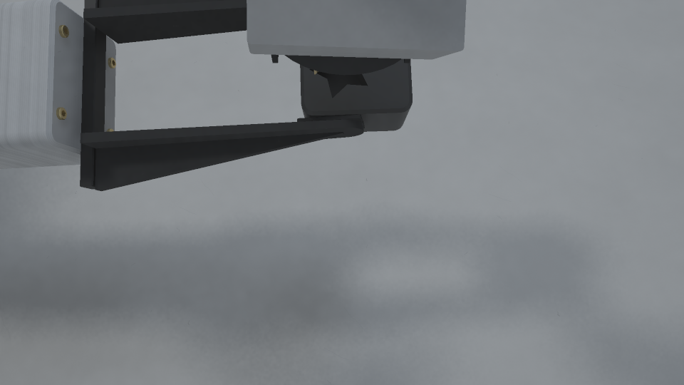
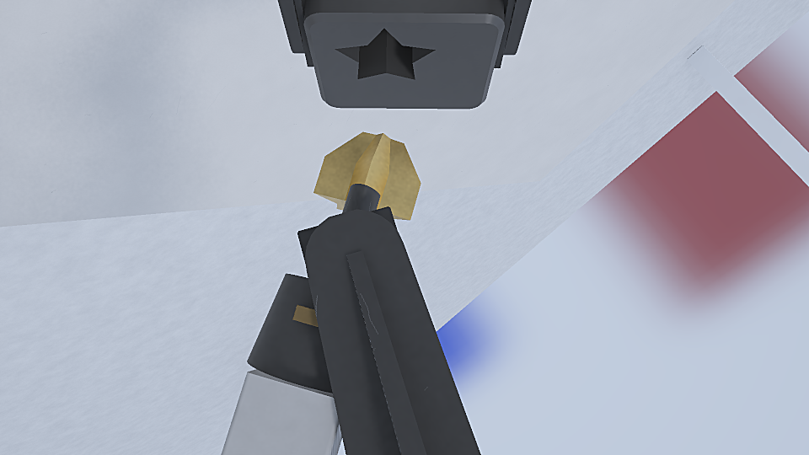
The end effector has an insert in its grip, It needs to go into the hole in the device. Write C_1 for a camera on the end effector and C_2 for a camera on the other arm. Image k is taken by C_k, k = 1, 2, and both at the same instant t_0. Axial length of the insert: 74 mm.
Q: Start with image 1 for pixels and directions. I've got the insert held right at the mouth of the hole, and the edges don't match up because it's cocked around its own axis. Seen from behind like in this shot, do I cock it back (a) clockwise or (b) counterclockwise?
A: b
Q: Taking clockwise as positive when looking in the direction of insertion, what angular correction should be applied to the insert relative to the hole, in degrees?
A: -1.9°
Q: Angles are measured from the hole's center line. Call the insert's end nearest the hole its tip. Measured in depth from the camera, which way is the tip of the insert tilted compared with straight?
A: Away from the camera
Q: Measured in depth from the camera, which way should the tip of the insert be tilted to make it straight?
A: Toward the camera
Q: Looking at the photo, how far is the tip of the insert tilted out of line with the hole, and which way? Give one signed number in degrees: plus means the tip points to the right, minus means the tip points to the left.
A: -7.3°
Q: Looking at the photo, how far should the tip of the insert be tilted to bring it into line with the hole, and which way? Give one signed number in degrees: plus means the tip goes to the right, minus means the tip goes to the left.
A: 7.3°
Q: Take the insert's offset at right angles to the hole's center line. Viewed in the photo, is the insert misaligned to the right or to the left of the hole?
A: Left
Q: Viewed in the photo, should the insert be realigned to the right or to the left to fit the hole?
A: Right
